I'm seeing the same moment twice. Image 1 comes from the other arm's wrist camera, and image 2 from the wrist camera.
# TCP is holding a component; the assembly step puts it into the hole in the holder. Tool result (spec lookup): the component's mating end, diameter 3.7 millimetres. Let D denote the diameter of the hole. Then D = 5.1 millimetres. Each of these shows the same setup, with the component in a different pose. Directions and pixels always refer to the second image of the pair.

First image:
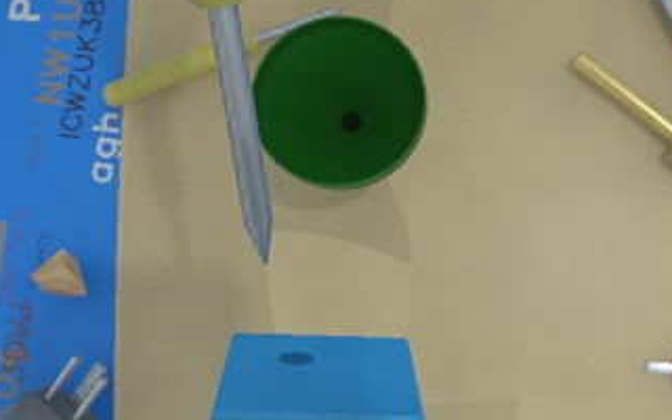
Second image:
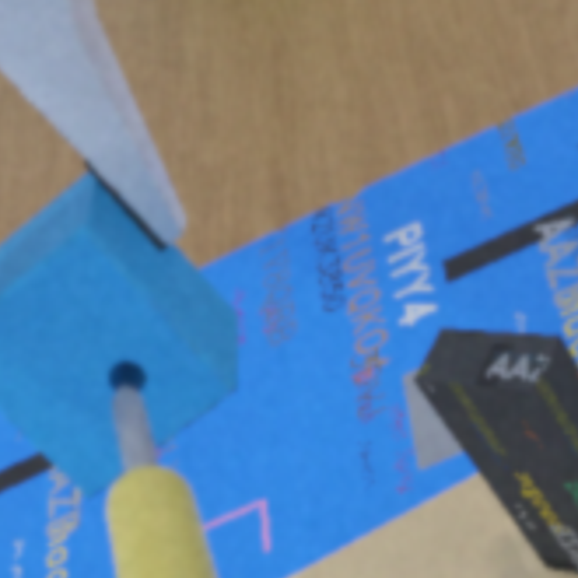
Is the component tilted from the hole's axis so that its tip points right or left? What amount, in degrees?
Left, 6.8°
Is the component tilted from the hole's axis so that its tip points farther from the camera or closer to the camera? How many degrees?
Farther, 7.2°
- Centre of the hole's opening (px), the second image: (127, 378)
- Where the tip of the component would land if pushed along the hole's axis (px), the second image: (130, 338)

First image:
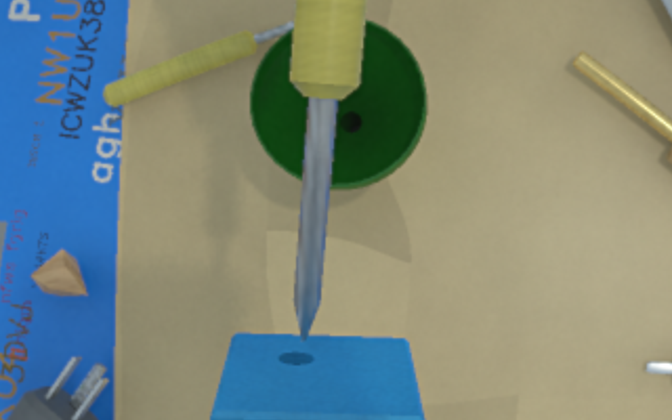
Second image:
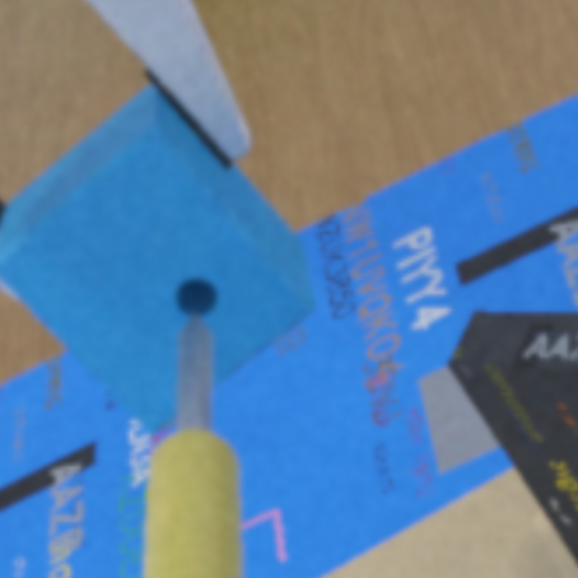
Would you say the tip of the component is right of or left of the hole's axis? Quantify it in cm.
0.0 cm
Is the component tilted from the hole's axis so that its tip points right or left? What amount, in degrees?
Right, 0.4°
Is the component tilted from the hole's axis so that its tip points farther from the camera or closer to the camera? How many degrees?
Closer, 4.1°
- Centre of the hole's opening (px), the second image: (196, 297)
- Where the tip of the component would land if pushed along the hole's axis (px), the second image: (195, 308)
